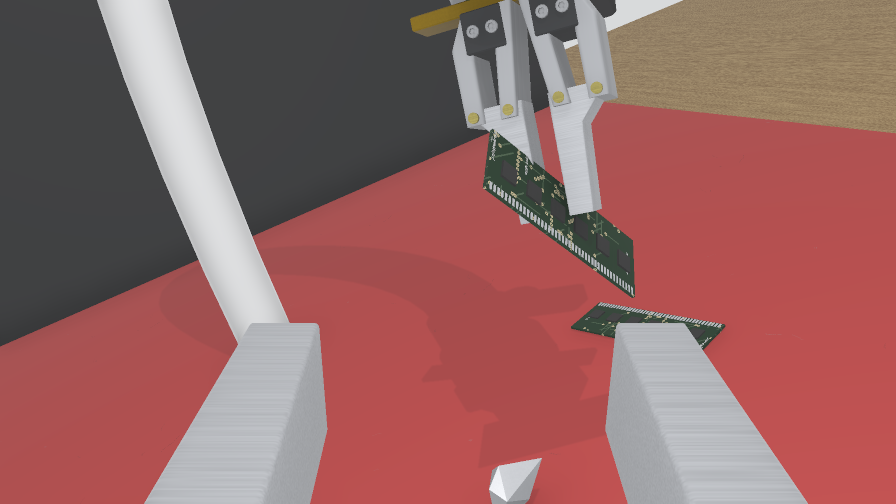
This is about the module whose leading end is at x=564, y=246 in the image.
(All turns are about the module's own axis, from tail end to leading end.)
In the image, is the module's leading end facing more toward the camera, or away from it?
toward
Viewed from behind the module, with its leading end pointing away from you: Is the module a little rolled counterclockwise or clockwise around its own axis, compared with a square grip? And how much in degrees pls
24 deg clockwise
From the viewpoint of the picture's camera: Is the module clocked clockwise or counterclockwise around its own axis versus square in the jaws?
counterclockwise
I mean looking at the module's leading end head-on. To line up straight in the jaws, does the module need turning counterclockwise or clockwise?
clockwise
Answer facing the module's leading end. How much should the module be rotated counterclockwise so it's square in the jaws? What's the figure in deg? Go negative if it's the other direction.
-24
